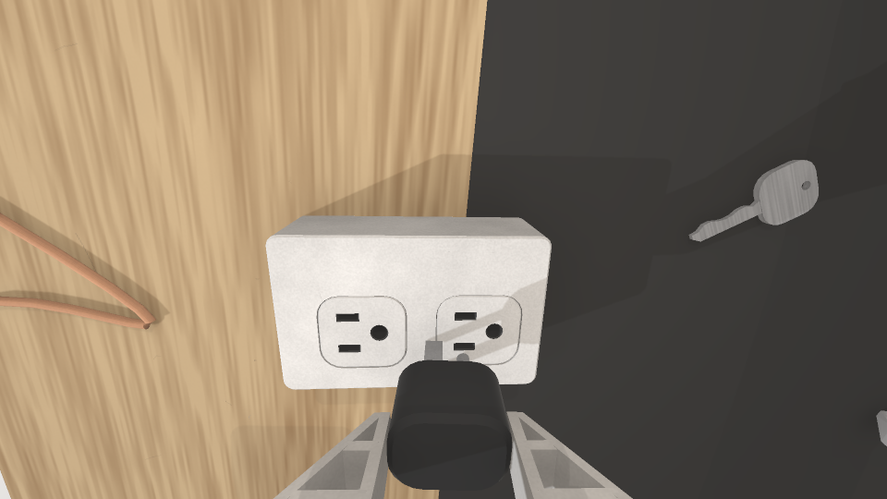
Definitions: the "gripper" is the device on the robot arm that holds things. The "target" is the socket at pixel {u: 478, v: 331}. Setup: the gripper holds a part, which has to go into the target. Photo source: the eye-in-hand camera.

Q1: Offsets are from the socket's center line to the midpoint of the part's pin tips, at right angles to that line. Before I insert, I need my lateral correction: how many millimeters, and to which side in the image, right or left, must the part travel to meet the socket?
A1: 13.5 mm, right

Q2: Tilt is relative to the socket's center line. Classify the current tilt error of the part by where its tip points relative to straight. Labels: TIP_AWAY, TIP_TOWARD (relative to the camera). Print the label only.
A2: TIP_AWAY

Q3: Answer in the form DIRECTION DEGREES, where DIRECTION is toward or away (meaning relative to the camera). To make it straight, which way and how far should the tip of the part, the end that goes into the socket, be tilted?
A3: toward 2

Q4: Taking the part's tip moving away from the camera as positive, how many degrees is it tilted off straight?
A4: 2°

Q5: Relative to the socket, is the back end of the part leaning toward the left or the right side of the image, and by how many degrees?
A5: Toward the left side, 3 degrees

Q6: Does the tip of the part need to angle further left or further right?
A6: Further left

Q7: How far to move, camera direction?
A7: 7.6 mm toward the camera.

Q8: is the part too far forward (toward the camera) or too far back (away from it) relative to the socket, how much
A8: too far back, 7.6 mm
